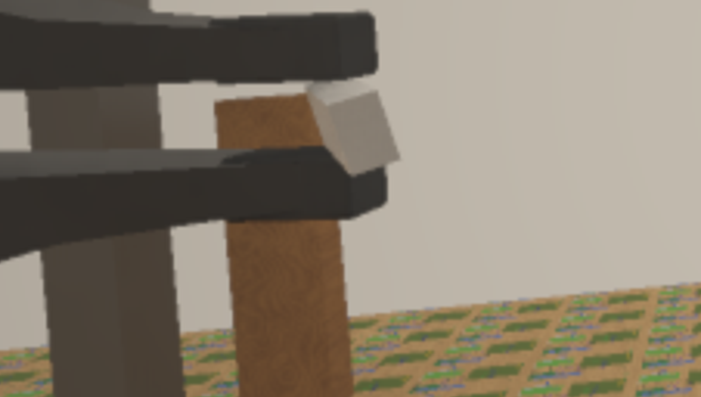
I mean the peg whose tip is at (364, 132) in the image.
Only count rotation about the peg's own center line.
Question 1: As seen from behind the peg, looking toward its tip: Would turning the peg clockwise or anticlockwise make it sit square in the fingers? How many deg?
14° anticlockwise
